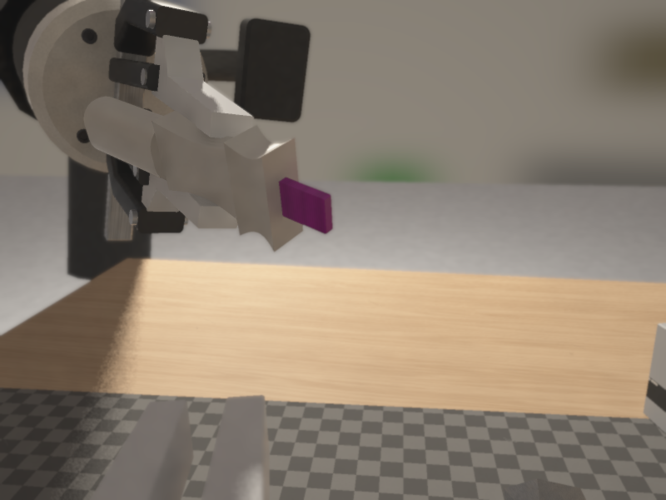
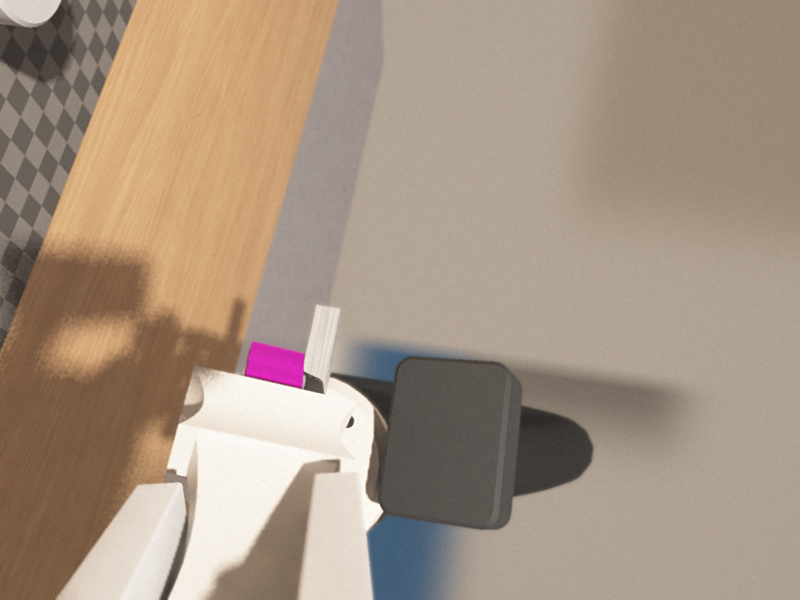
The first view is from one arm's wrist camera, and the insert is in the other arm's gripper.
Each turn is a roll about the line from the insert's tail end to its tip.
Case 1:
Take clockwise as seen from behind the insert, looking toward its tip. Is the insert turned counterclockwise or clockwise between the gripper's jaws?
Clockwise

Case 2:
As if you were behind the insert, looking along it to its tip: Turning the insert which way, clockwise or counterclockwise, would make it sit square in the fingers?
Counterclockwise

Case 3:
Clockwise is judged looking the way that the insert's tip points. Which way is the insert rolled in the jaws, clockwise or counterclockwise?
Clockwise
